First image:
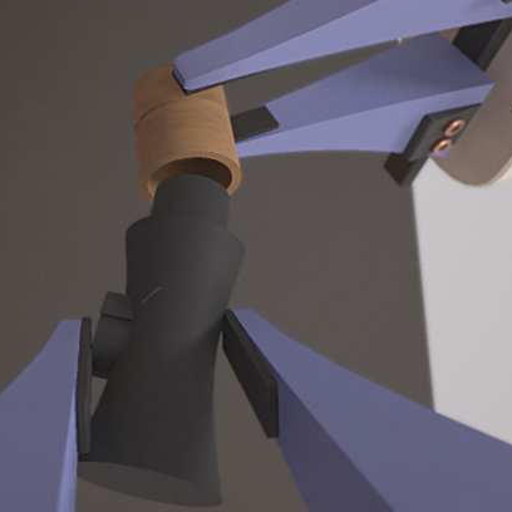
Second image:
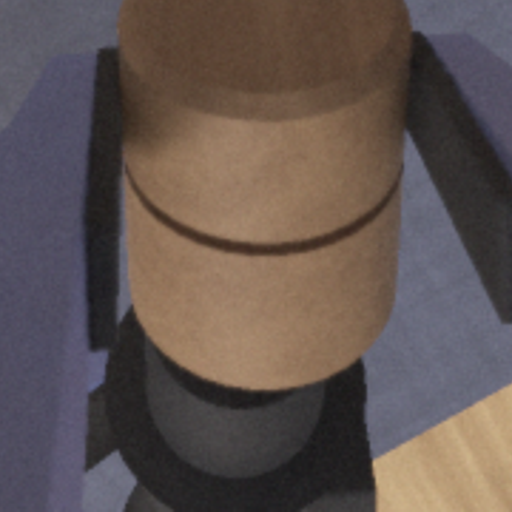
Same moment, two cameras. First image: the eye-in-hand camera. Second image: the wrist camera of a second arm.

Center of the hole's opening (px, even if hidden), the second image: (262, 270)
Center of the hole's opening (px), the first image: (190, 182)
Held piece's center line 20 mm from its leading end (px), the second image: (232, 428)
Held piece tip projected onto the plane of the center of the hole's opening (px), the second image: (239, 271)
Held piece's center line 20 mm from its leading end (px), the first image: (176, 296)
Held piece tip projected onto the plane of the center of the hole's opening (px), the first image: (190, 177)
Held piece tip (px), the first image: (193, 196)
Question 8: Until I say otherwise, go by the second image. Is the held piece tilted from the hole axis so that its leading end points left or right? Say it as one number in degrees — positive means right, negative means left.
2
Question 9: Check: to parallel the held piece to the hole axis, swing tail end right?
Yes
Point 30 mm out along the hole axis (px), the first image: (213, 337)
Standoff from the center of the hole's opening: 4.3 mm
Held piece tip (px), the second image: (239, 314)
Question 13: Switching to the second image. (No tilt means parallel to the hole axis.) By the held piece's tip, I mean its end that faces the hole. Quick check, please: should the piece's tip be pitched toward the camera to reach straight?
No
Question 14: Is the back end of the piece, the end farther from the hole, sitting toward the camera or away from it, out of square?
Away from it
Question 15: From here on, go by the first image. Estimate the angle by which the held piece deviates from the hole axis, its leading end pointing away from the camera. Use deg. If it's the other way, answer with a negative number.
3
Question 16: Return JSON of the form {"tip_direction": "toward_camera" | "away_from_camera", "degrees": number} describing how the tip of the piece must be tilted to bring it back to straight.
{"tip_direction": "toward_camera", "degrees": 3}
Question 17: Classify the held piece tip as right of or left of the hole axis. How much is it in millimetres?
Right, 0.3 mm
